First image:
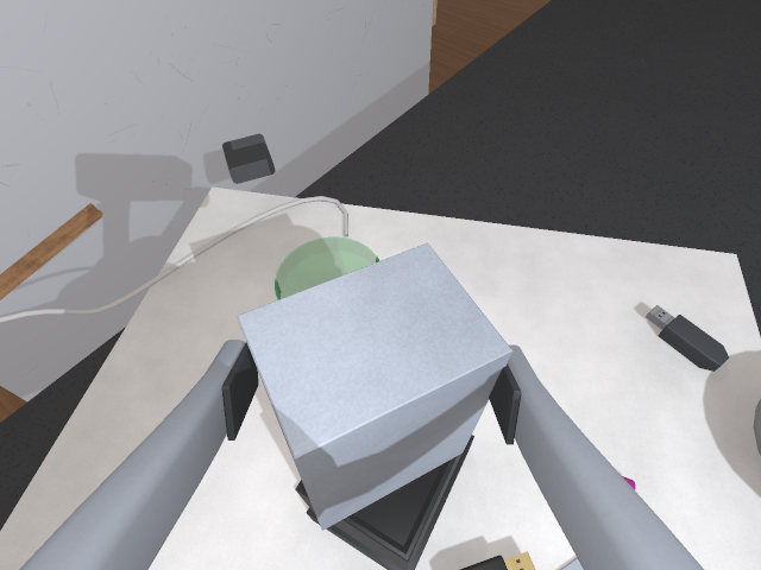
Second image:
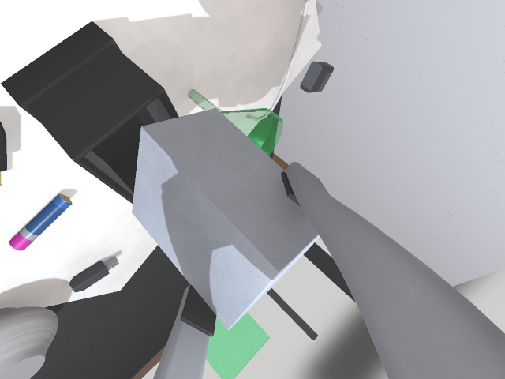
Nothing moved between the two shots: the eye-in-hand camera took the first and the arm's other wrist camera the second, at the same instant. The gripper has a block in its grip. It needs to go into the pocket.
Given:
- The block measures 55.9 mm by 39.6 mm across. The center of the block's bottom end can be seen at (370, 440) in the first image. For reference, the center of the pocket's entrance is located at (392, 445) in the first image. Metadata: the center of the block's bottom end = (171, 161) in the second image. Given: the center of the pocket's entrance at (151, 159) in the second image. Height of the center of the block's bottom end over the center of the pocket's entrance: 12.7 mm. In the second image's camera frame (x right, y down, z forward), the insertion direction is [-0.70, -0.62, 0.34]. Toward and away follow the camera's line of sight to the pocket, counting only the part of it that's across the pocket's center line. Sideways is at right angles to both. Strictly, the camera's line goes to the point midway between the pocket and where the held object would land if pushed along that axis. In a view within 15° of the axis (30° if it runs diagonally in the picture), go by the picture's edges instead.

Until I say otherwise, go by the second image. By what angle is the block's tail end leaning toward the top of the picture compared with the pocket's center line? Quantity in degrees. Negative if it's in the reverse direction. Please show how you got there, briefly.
Leading end at (171, 161)
50 mm back along its center line: (239, 233)
If it were straight, that would be at (241, 229)
The difference has a component of 4.6 px toward the bottom of the picture
At about 2.28 px/mm, that's 4.6 / 2.28 = 2.0 mm
Its tail end leans asin(2.0 / 50) = 2° that way, so its leading end points toward the top of the picture
So: -2
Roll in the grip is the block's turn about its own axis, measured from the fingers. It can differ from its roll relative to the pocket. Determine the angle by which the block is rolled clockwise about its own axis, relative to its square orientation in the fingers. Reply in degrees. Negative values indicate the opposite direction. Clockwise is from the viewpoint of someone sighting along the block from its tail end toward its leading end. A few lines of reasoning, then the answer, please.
Across its leading end, its midline runs from (135, 175) to (202, 150)
Square in the fingers, that would run from (141, 158) to (195, 164)
So it's rolled about 28° counterclockwise
So: -28
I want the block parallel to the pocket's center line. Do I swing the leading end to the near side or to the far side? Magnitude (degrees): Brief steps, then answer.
If it were straight, the block would be seen about 56° from end-on
It's seen about 59° from end-on
Its tail end leans 59 - 56 = 3° to the far side, so its leading end points to the near side
So: far side, 3 degrees
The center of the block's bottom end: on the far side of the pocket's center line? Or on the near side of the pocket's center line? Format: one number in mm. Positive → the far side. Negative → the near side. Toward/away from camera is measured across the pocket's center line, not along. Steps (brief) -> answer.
The second image: leading end at (171, 161), pocket at (151, 159)
The first image: leading end at (370, 440), pocket at (392, 445)
Let g be the gap along the axis, d the offset away from the second image's camera, and s the offset downward in the second image
s ≈ -6.3 mm
In the second image it looks 7.0 mm out along the axis: 0.8 g + 0.6 d + 0.01 s = 7.0
In the first image it looks 2.2 mm out along the axis: 0.29 g + 0.84 d - 0.45 s = 2.2
Solving: g = 12.7 mm, d = -5.1 mm
So: -5.1
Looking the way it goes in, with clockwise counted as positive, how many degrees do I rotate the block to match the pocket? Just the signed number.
-33
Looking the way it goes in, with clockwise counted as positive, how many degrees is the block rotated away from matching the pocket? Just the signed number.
+33
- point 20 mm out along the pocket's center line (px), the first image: (391, 428)
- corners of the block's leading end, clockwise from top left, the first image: (280, 427), (409, 367), (462, 453), (322, 531)
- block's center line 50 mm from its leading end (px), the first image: (371, 379)
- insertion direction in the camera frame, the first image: [0.04, 0.59, 0.81]
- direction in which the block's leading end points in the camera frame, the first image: [-0.02, 0.61, 0.79]
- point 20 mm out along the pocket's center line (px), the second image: (175, 183)
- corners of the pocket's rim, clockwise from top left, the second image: (86, 159), (161, 99), (195, 160), (144, 205)
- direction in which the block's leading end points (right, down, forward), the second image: [-0.68, -0.67, 0.29]
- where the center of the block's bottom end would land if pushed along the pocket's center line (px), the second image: (156, 146)
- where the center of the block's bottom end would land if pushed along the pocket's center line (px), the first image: (372, 450)
